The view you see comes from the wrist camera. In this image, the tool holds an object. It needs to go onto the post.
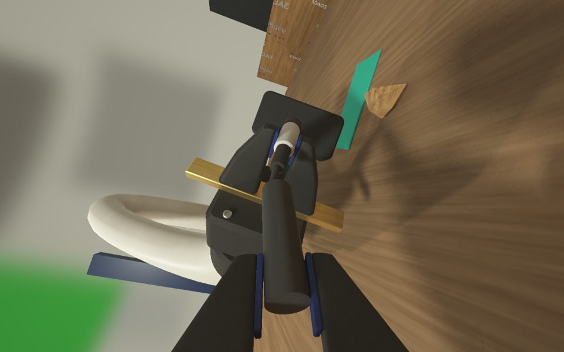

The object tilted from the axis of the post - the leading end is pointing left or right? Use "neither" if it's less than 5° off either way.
left

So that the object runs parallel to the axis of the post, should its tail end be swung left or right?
left

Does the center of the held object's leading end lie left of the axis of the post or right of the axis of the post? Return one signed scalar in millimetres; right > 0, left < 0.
2.5

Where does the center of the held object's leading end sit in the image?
(276, 190)

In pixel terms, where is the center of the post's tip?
(271, 182)

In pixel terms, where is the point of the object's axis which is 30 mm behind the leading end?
(284, 270)

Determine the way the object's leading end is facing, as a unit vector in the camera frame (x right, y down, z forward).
[-0.08, -0.61, 0.79]

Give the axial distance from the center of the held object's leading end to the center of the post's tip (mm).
3.8 mm

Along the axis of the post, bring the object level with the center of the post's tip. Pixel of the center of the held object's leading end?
(278, 183)
